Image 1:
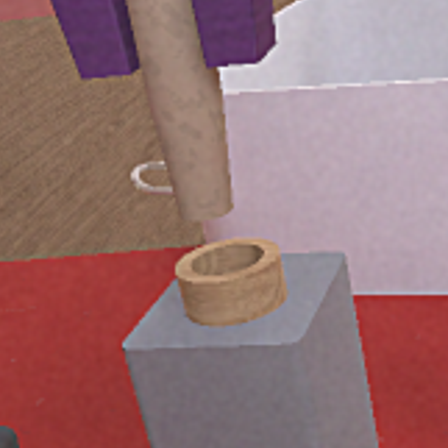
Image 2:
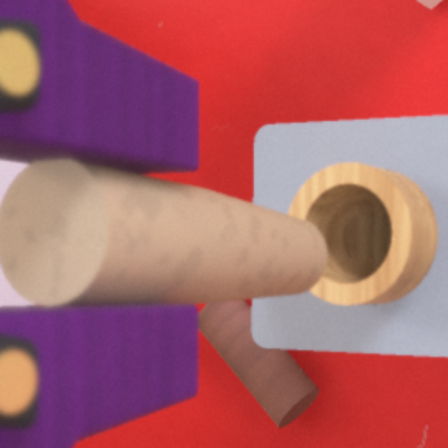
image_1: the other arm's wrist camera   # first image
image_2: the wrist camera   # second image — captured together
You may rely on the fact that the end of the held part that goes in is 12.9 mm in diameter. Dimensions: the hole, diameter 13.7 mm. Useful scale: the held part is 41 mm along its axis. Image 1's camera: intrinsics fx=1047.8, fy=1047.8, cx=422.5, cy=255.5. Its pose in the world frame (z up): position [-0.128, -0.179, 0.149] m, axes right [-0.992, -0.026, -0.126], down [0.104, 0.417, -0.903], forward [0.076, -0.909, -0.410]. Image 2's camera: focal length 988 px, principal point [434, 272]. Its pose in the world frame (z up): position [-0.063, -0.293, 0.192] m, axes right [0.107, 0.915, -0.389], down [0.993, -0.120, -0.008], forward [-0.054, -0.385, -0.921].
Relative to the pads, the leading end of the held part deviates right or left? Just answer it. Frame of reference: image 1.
Left
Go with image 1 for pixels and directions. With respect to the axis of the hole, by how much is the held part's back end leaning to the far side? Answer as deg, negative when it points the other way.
0
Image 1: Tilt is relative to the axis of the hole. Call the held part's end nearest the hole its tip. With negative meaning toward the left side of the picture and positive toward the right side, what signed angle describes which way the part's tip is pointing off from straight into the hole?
-2°
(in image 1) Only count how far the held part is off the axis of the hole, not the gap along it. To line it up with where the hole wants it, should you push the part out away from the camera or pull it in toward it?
Pull in
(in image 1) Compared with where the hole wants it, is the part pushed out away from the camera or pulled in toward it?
Pushed out
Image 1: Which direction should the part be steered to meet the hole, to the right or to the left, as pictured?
It should be steered to the right.
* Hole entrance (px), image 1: [227, 259]
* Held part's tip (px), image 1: [206, 211]
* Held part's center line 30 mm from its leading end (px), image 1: [177, 50]
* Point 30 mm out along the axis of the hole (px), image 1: [192, 103]
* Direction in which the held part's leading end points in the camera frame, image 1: [0.09, 0.91, 0.40]
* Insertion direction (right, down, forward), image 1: [0.13, 0.90, 0.41]
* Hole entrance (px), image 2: [346, 233]
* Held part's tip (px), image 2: [293, 256]
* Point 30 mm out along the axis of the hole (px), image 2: [215, 221]
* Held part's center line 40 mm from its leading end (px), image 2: [60, 232]
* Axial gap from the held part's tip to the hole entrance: 8.6 mm
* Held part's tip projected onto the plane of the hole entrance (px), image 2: [326, 257]
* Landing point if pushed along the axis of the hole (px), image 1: [216, 252]
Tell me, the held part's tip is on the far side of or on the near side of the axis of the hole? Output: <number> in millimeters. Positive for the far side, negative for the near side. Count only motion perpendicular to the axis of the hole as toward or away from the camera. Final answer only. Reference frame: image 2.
2.9
